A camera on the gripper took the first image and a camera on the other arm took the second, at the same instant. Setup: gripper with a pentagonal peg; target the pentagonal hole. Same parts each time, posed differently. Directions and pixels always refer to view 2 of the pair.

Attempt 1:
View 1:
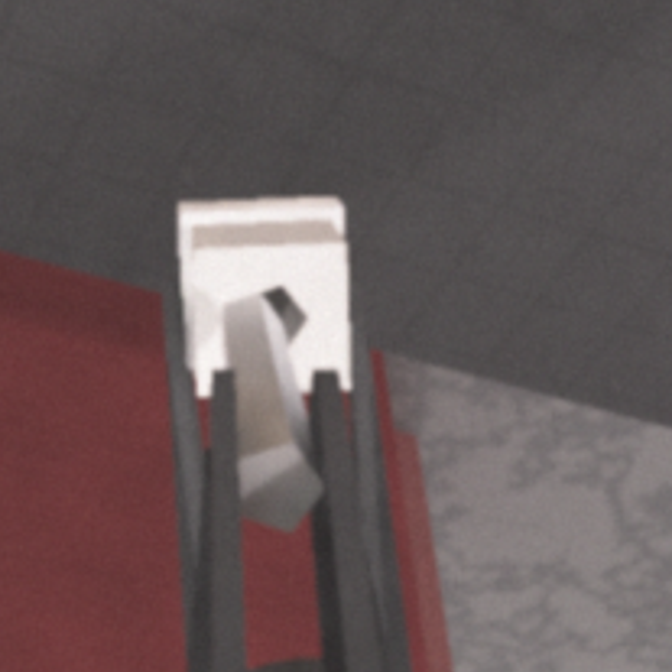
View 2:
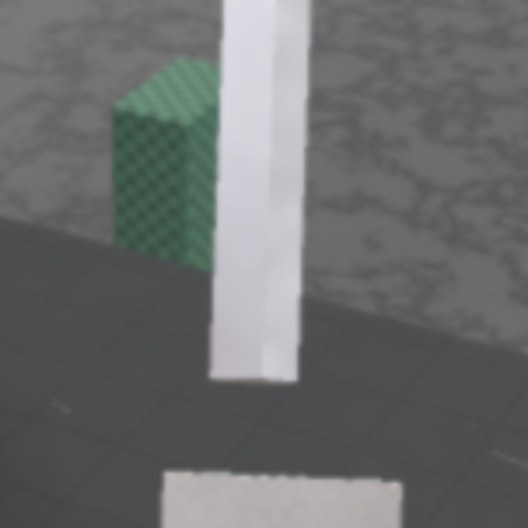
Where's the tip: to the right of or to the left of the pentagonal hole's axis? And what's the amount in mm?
3.2 mm left
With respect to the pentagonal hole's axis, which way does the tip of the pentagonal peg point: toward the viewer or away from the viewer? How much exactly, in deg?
0.7° toward
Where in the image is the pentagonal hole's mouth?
x=283, y=477
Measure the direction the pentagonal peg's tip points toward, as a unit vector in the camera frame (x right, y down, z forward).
[-0.04, 1.00, -0.04]

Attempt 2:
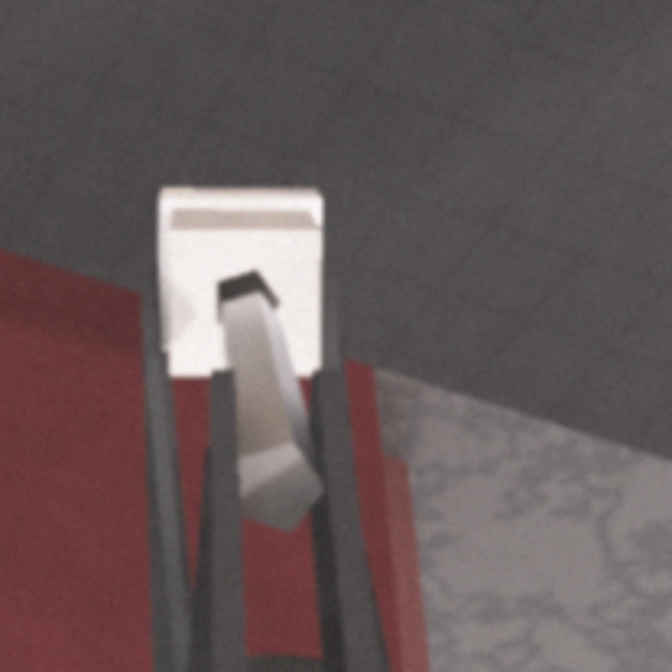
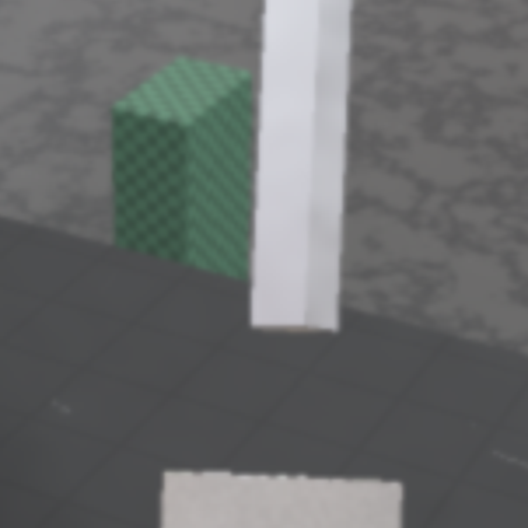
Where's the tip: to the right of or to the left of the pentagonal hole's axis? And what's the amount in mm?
0.0 mm
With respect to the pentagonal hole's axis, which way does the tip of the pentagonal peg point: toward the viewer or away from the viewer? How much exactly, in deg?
0.0°
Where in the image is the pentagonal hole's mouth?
x=283, y=477
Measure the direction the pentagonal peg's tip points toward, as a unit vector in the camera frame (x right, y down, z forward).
[-0.05, 1.00, -0.03]

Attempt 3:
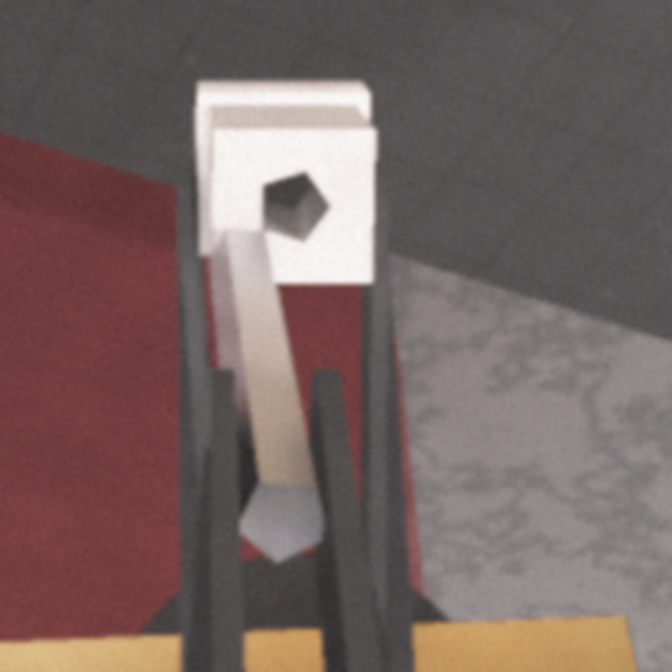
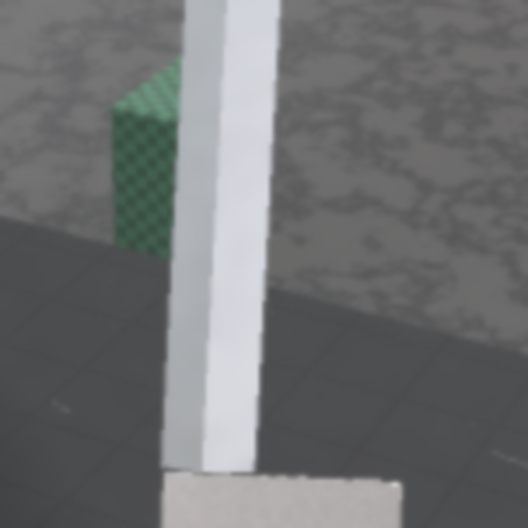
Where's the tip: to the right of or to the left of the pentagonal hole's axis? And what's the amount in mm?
6.1 mm left
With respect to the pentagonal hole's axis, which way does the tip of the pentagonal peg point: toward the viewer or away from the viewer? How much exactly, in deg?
5.8° away
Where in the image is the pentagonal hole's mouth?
x=283, y=477
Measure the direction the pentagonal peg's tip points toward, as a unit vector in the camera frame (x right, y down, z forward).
[-0.05, 1.00, 0.08]
